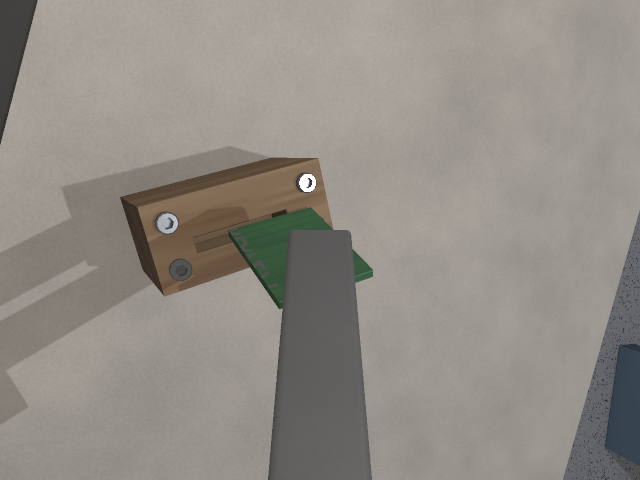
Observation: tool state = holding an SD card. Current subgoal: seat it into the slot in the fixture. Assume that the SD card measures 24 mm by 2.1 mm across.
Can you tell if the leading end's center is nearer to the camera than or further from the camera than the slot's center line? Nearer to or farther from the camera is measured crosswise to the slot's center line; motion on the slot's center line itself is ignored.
further

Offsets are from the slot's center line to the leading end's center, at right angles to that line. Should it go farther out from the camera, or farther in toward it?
Farther in toward the camera, 6.1 mm.

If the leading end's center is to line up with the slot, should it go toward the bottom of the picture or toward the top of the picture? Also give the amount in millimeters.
4.8 mm down

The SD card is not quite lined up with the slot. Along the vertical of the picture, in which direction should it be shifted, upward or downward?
Downward

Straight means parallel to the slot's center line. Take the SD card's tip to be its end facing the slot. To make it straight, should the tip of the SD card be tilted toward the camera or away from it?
The tip should be tilted 12.1° away from the camera.

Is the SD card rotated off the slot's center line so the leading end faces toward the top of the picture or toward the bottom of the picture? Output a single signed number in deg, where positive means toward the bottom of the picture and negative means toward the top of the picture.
-19.6

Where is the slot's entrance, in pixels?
(243, 231)

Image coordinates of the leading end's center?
(270, 221)

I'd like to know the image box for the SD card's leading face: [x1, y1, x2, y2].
[227, 206, 310, 236]

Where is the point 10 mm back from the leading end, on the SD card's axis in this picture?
(286, 239)

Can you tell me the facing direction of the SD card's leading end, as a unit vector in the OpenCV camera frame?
[-0.47, -0.50, 0.73]

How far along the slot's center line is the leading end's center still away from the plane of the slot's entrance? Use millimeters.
0.7 mm

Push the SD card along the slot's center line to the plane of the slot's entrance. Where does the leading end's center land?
(269, 220)

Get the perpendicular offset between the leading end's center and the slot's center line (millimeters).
7.8
